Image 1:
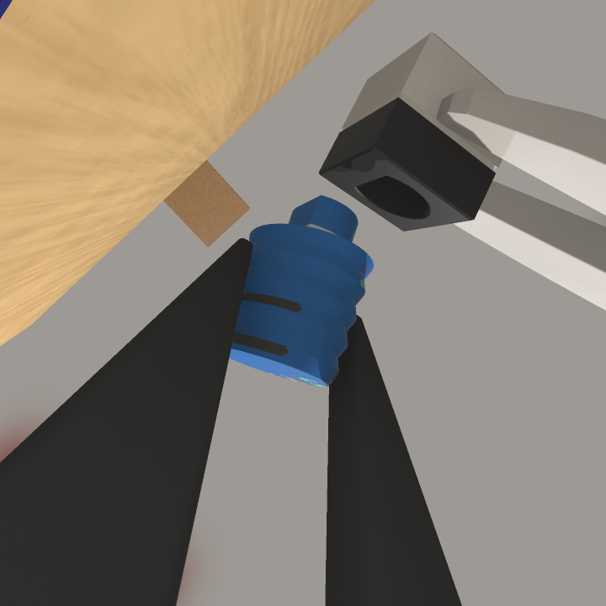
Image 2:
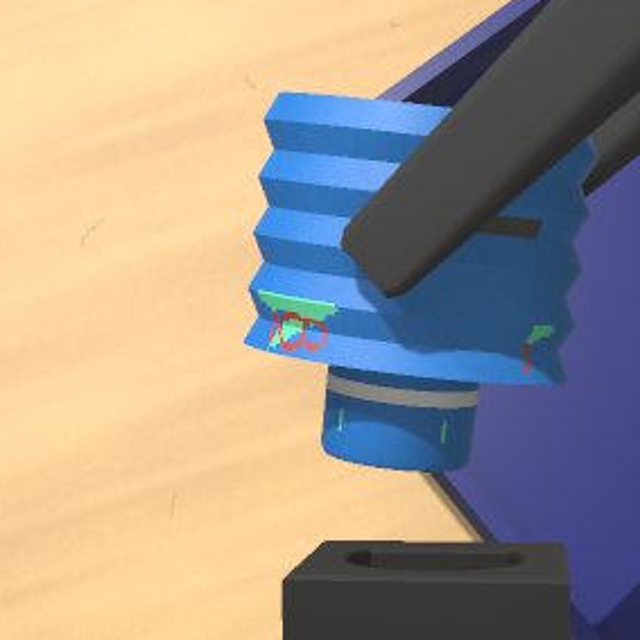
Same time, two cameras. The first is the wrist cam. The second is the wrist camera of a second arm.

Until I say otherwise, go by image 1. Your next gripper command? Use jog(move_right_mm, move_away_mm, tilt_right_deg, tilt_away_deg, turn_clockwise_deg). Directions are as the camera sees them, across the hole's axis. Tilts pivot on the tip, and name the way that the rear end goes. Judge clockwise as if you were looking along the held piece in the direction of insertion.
jog(9.8, -0.9, -7, 4, -2)
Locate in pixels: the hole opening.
[390, 196]
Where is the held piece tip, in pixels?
[324, 210]
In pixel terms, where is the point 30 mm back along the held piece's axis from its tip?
[269, 362]
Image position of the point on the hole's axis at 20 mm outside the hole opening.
[343, 290]
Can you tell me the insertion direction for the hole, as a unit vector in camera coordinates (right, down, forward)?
[0.45, -0.88, 0.14]
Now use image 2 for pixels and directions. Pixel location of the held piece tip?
[395, 456]
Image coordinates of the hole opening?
[435, 557]
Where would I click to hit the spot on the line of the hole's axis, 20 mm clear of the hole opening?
[436, 322]
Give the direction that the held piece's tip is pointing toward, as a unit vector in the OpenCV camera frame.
[-0.11, 0.97, 0.20]
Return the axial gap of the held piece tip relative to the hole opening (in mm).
7.9 mm
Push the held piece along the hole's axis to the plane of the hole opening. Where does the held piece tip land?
[394, 543]
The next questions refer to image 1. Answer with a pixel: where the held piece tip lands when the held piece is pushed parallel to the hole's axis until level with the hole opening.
[342, 174]
